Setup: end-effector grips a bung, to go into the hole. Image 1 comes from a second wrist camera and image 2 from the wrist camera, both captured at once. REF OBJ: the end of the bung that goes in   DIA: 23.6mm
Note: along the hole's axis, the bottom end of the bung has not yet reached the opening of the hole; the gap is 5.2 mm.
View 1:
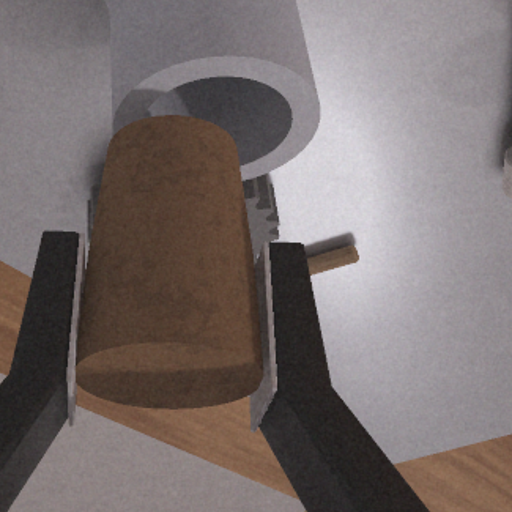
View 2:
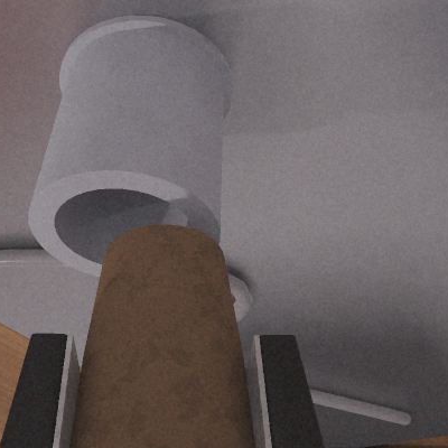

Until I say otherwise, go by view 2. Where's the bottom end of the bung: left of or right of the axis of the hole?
right

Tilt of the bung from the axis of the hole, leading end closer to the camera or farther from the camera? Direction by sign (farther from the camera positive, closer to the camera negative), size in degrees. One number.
3

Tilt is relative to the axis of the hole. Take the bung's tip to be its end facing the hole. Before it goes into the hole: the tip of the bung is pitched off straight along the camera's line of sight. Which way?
Away from the lens

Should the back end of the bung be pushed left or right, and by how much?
Left, 4°

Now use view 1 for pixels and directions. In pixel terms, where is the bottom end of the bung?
[172, 153]

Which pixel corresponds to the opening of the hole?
[216, 126]

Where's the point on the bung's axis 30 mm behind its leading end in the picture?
[169, 340]

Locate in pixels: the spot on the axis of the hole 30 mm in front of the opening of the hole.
[238, 298]

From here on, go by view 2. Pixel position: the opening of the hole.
[124, 232]

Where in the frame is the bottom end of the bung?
[164, 261]

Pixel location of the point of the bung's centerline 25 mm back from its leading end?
[162, 415]

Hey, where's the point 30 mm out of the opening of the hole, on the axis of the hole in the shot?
[96, 412]

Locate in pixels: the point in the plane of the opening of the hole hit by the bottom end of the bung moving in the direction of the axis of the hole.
[166, 235]

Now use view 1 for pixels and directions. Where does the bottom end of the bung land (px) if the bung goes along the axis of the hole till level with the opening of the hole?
[170, 126]
